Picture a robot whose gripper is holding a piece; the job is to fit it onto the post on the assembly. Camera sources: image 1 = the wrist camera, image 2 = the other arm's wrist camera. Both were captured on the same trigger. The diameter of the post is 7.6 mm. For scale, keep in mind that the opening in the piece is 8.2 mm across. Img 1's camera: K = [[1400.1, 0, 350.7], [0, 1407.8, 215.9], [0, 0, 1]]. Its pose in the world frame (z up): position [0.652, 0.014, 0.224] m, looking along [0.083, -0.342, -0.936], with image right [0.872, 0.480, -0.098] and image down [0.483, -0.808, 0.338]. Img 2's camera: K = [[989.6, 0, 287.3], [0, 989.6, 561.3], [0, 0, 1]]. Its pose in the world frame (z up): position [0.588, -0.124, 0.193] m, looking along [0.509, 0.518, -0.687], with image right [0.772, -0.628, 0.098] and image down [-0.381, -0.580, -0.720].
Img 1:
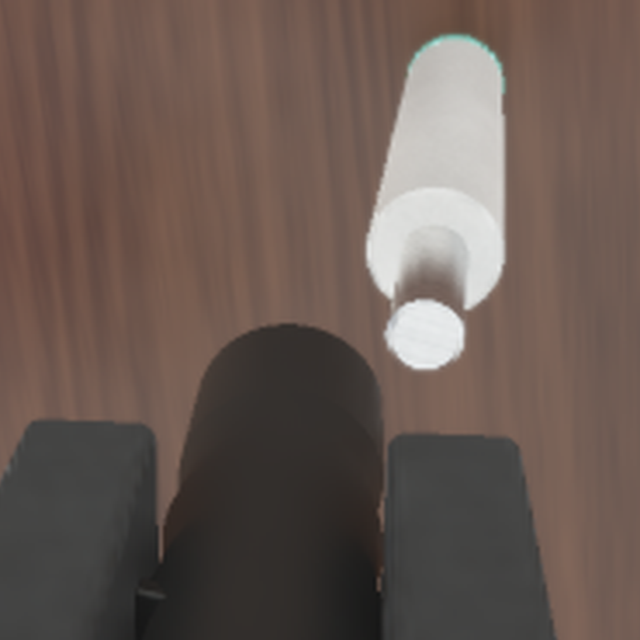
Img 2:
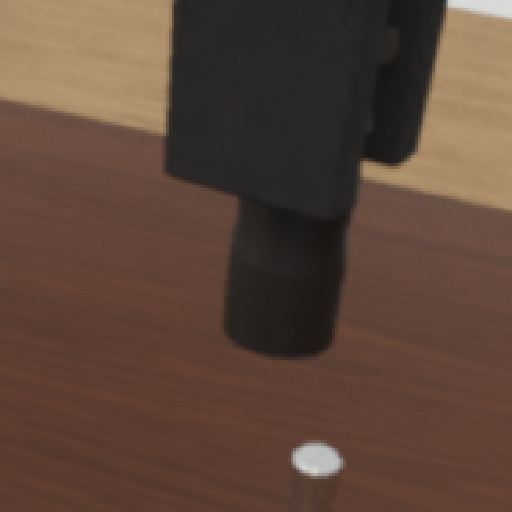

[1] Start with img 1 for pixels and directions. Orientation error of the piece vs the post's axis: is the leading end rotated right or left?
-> Left

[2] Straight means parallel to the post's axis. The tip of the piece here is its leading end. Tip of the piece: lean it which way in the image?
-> Right

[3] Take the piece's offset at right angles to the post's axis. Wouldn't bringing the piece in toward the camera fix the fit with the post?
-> No

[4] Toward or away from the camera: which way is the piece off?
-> Toward the camera

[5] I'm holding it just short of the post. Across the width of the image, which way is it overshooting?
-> To the left.

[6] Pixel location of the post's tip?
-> (424, 339)

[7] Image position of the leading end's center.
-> (290, 407)

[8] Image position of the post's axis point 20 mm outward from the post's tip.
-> (413, 440)

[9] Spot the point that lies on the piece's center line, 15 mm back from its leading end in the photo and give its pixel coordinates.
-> (277, 509)

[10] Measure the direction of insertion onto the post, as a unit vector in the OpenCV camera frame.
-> [0.10, -0.34, 0.94]

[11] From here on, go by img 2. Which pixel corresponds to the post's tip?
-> (317, 456)

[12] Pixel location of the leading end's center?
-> (278, 332)

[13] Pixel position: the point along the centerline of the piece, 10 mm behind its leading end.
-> (288, 260)

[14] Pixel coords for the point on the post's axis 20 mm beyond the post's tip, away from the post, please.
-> (334, 343)

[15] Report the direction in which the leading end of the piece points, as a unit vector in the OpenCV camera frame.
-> [-0.13, 0.77, 0.63]

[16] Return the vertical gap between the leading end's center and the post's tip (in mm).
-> 25

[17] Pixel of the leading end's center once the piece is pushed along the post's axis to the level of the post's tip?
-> (262, 480)

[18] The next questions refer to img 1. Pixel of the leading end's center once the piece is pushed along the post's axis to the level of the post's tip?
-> (326, 286)
